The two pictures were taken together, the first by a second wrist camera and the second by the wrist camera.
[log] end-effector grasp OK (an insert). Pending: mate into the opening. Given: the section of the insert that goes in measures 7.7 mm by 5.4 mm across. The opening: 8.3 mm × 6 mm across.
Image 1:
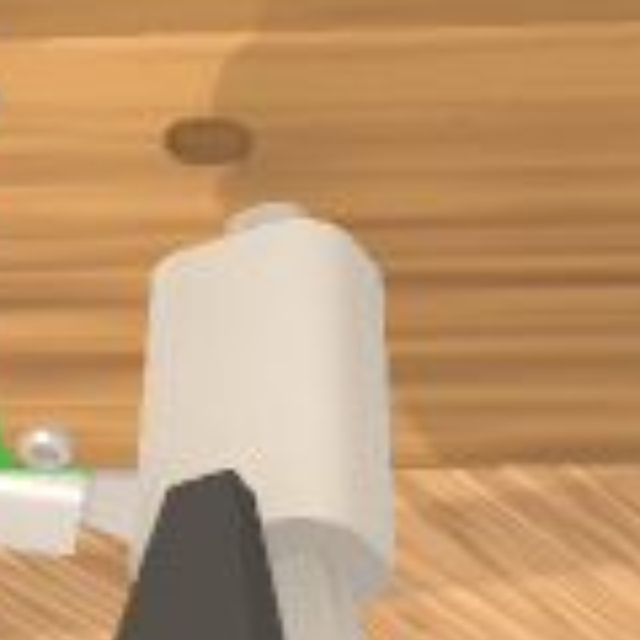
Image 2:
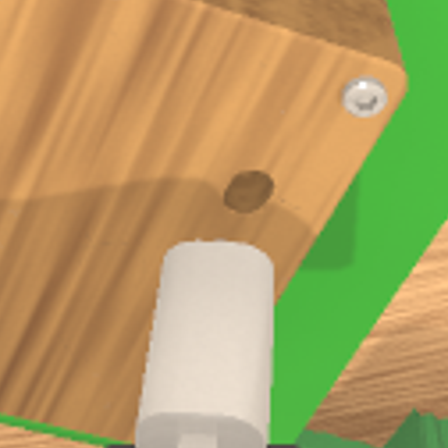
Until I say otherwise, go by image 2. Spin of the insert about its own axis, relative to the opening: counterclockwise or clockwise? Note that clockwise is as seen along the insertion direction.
Counterclockwise

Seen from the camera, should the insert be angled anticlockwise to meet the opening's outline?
No

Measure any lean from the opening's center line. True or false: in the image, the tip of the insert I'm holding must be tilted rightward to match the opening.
False

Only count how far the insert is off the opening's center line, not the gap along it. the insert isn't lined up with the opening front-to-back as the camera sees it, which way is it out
back, away from the camera
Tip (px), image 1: (268, 222)
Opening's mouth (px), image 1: (208, 143)
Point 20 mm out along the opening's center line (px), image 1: (190, 331)
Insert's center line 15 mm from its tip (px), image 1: (265, 385)
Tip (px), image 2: (222, 260)
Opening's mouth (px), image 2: (248, 193)
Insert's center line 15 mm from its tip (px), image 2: (212, 355)
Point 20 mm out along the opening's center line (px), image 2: (257, 313)
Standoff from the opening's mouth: 7.6 mm
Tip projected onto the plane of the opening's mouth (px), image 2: (220, 217)
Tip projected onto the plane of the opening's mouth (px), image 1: (272, 156)
